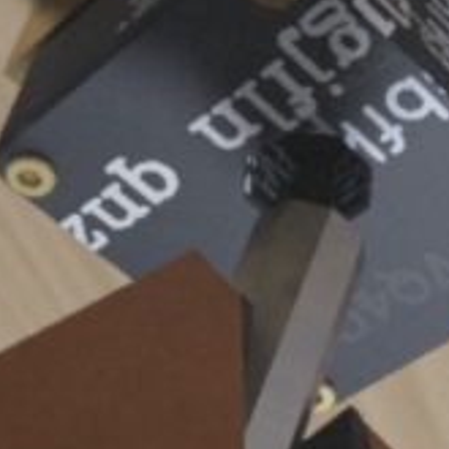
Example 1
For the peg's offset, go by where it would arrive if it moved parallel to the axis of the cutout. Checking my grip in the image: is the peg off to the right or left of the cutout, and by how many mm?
Right, 1.3 mm
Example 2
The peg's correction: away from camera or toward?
Away from the camera.
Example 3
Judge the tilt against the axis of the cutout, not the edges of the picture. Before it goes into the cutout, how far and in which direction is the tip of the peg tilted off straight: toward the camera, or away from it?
9° toward the camera
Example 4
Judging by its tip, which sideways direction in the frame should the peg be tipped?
Left
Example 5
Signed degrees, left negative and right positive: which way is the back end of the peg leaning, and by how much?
-12°
